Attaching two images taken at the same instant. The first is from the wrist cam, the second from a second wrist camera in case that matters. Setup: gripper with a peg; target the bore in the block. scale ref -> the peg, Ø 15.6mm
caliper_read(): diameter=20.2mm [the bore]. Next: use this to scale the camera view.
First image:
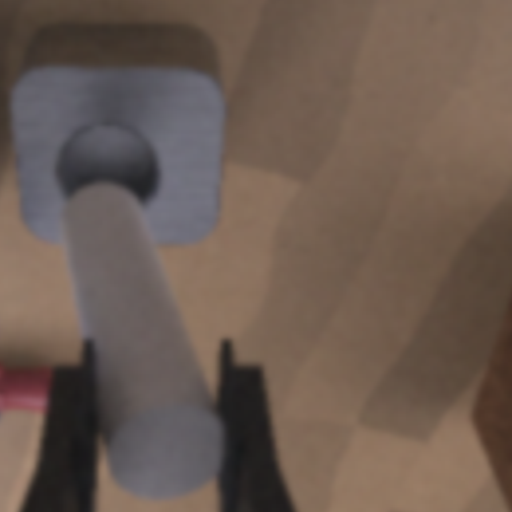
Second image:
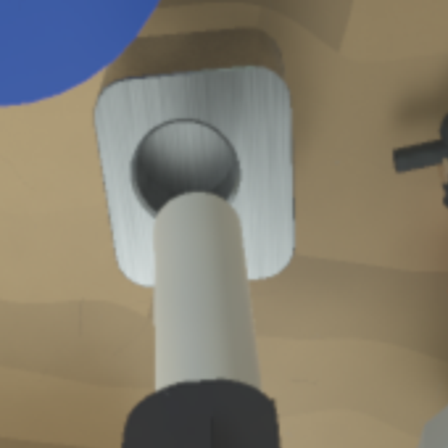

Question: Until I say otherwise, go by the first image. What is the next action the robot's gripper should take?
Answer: Swing the peg's rear end 10° left and 3° away from the camera, pivoting on its tip. Shift the peg 2.7 mm away from the camera. Then push it straight in.
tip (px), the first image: [102, 223]
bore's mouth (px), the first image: [108, 174]
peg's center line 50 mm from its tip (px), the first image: [146, 377]
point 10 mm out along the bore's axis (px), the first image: [106, 196]
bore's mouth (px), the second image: [185, 175]
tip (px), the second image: [197, 232]
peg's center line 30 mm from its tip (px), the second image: [205, 344]
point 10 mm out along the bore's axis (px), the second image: [184, 195]
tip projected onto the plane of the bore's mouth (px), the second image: [199, 175]
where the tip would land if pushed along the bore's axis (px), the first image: [108, 162]

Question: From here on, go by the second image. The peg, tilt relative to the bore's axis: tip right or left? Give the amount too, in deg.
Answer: left, 3°
